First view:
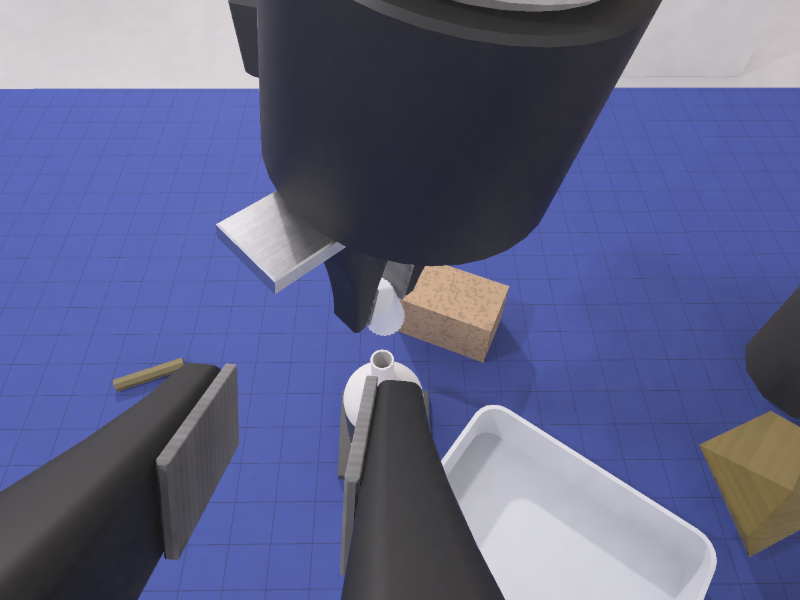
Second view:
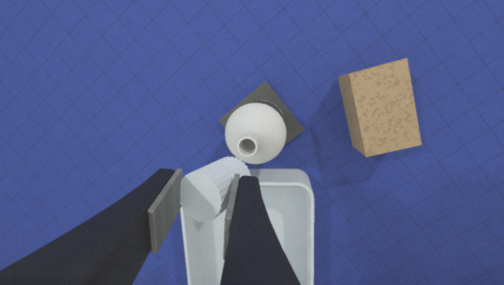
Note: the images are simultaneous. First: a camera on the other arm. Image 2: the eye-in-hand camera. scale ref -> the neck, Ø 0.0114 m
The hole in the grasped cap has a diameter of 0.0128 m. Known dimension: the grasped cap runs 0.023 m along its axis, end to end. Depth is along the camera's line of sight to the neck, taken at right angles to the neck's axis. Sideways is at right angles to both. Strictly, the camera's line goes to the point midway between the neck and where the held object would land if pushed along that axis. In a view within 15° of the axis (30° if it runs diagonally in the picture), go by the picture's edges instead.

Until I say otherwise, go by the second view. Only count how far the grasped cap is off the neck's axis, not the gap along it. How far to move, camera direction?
3.0 mm toward the camera.
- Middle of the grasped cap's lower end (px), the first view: (385, 317)
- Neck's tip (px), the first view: (382, 359)
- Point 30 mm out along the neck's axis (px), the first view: (381, 325)
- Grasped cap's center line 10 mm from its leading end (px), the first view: (380, 308)
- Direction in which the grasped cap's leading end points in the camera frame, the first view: [0.19, 0.39, 0.90]
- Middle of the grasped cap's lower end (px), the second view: (232, 176)
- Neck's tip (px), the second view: (247, 146)
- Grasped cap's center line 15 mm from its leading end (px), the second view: (211, 189)
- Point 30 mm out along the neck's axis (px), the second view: (237, 162)
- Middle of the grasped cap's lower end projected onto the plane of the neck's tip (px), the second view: (246, 152)
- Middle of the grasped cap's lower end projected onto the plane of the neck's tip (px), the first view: (386, 363)
